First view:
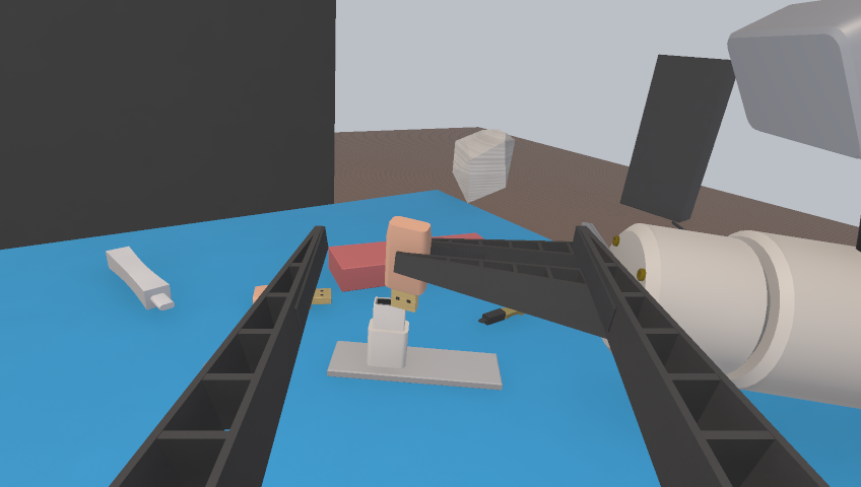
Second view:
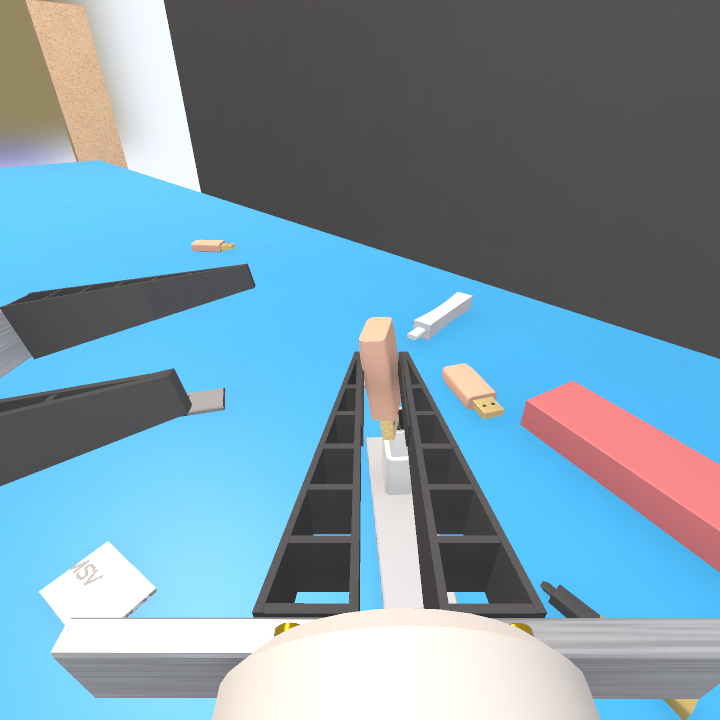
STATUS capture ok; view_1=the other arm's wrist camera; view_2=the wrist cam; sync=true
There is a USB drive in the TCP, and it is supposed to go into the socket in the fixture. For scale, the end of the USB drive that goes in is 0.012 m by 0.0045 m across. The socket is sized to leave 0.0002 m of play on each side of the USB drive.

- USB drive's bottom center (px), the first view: (404, 306)
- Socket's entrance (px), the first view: (390, 302)
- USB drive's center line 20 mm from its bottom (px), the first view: (406, 271)
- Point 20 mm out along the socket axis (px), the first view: (392, 264)
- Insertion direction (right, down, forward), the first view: [-0.09, 0.92, 0.39]
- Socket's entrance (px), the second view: (400, 419)
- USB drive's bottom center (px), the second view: (391, 429)
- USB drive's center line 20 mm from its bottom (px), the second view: (384, 388)
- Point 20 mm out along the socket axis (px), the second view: (402, 378)
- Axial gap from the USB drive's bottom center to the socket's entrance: 0.8 mm
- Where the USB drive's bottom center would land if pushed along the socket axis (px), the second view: (391, 431)
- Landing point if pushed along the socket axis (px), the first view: (404, 308)

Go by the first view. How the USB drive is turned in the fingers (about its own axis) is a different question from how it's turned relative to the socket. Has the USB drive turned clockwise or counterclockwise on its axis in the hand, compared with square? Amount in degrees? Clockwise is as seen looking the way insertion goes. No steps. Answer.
13° clockwise

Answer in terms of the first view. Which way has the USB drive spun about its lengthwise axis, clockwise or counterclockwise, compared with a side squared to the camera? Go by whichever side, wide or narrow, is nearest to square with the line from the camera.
Clockwise

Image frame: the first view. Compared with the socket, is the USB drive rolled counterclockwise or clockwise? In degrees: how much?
17° clockwise

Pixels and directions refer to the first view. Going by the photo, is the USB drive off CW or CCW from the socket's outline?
It's off 17° CW.

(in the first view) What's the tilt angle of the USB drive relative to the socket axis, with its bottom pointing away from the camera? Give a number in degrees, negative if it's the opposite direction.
9

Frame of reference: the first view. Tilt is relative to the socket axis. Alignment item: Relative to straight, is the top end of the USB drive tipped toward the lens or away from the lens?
The top end is tipped 9° toward the lens.

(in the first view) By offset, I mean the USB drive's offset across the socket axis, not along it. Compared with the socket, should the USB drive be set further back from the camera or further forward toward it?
Further back

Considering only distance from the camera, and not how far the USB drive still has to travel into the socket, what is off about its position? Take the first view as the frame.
It is too close to the camera

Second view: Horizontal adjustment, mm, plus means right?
3.3 mm
